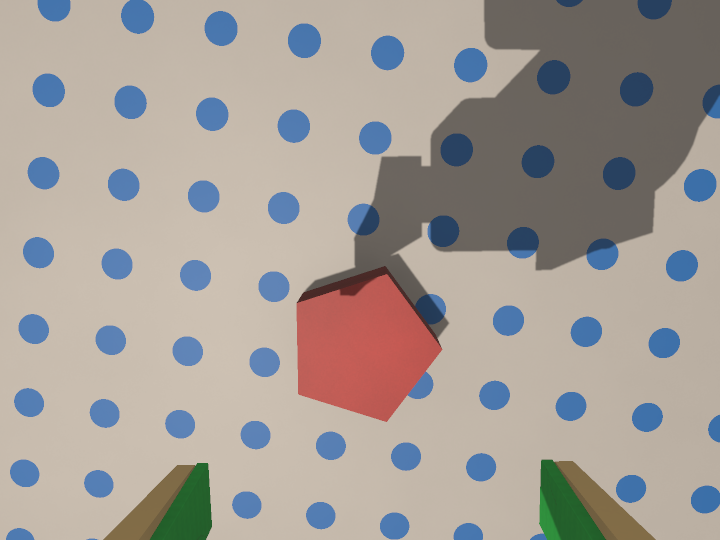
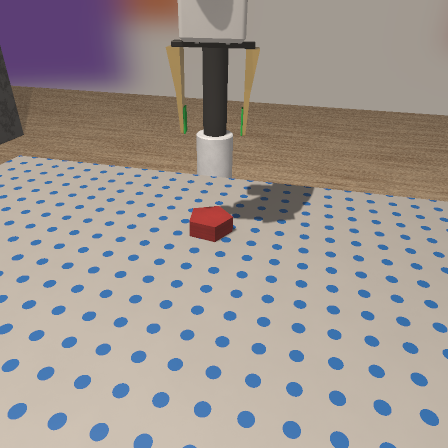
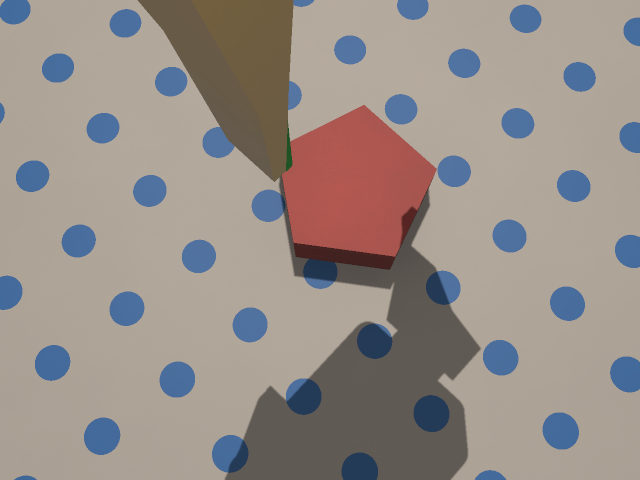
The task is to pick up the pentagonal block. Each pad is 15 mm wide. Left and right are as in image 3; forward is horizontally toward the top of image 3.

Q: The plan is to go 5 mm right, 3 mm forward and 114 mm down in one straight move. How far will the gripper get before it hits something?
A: All the way
